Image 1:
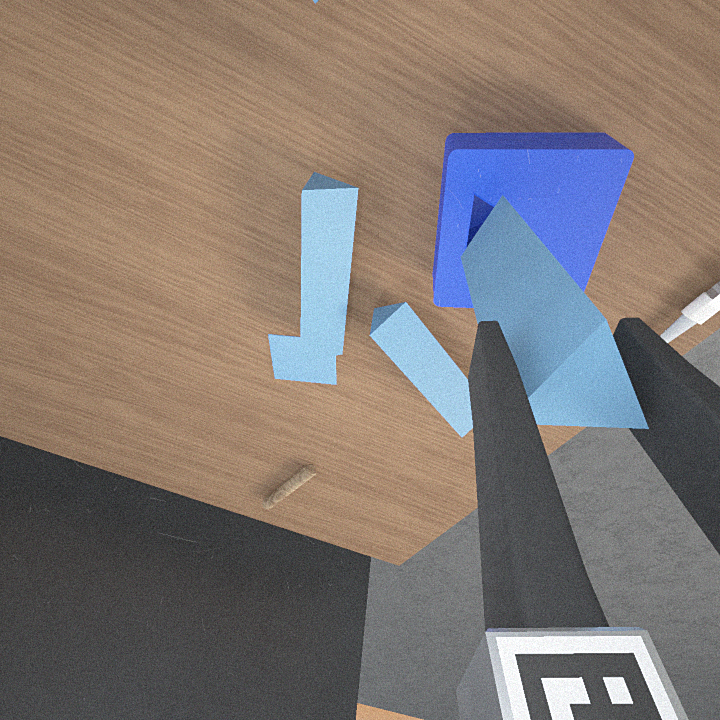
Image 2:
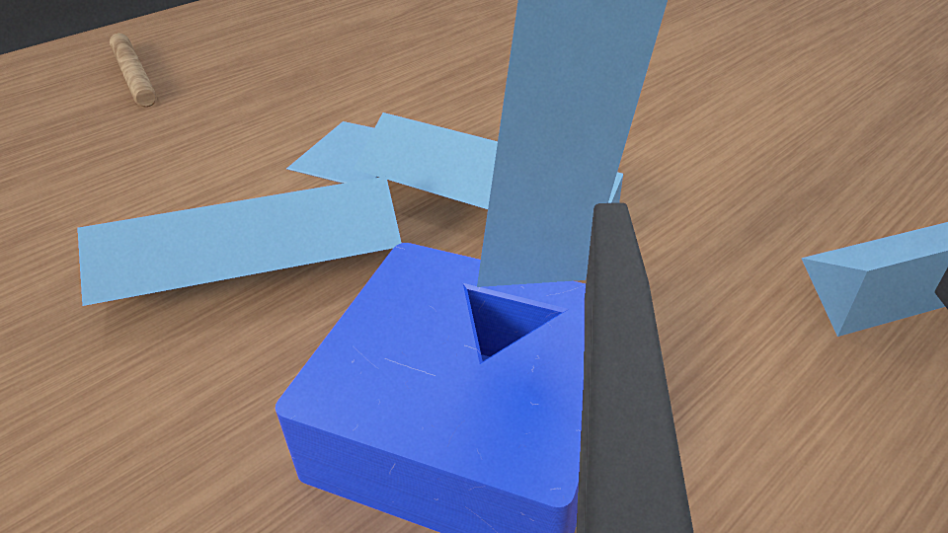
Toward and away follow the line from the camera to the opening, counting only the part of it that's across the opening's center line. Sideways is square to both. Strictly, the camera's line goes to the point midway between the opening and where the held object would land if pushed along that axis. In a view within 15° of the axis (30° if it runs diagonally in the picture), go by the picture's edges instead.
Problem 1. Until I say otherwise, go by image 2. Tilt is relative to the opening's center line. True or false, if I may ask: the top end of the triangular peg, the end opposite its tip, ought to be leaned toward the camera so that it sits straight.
False

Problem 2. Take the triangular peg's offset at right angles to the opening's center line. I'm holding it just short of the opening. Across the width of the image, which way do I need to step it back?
To the left.

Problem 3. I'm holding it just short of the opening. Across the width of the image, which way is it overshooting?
To the right.

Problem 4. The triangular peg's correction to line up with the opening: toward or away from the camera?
Away

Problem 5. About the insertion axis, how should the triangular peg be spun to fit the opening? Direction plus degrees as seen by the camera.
CCW 28°

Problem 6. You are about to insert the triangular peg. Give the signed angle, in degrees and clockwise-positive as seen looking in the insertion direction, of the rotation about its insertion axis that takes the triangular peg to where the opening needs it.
-28°

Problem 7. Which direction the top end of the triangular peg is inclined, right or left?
It is inclined to the right.
